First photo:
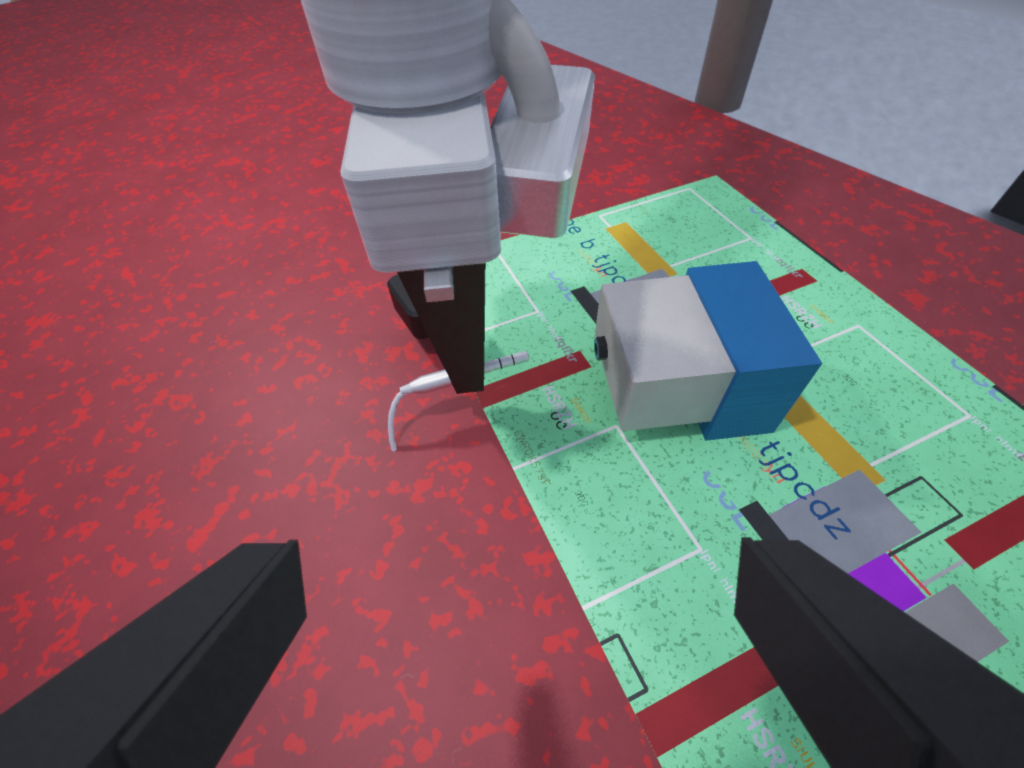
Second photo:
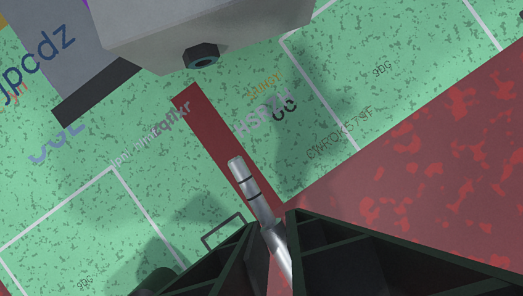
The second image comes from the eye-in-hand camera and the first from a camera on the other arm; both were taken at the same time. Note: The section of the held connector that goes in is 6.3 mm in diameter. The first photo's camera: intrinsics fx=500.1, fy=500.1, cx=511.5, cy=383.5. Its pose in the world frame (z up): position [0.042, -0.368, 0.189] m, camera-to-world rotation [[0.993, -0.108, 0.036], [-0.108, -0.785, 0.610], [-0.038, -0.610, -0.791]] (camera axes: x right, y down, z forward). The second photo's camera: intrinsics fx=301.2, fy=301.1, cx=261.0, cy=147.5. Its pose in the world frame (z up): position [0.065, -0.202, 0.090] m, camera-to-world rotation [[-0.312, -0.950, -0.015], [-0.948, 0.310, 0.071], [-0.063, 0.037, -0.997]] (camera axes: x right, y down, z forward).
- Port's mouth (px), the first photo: (596, 348)
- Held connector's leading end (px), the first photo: (528, 355)
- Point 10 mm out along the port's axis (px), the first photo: (578, 350)
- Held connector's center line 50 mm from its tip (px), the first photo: (443, 379)
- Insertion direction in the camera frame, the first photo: [0.99, -0.11, 0.04]
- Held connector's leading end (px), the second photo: (233, 158)
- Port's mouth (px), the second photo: (203, 62)
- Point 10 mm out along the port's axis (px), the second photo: (211, 87)
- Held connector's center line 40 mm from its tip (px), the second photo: (282, 246)
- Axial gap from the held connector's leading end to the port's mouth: 38.9 mm
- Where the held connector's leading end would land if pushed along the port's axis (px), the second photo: (202, 63)
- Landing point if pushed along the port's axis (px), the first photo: (596, 348)
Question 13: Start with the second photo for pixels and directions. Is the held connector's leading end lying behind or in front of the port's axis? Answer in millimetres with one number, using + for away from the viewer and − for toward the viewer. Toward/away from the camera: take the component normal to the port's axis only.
0.3
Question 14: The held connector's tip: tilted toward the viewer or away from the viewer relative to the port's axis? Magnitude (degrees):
Toward, 0.1°
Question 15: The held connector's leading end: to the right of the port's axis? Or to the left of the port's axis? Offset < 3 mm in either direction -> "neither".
neither
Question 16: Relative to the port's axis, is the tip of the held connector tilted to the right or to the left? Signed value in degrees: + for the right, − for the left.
-10.7
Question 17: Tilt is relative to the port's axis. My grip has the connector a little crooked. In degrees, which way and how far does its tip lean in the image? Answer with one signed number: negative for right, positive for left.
10.7°
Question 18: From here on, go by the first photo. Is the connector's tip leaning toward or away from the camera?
It's leaning away from the camera.
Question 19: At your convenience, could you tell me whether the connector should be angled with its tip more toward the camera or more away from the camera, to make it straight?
Toward
